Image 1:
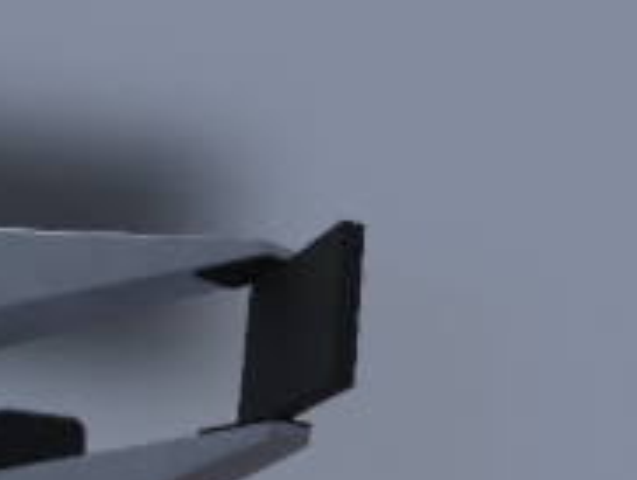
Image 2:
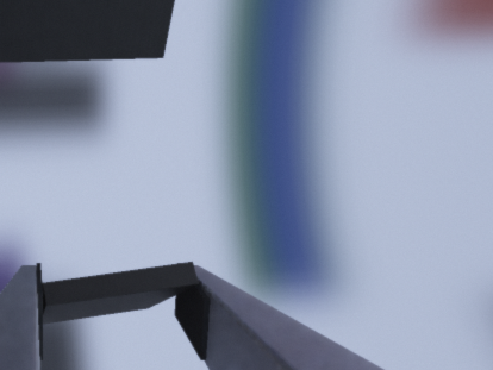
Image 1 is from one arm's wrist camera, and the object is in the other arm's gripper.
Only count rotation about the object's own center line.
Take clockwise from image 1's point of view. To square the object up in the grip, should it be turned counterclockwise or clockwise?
Counterclockwise
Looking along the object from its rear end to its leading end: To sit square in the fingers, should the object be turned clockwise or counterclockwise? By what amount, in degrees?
Clockwise, 8.0 deg
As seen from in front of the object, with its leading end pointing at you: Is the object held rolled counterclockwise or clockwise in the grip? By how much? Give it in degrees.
Clockwise, 8.0 deg
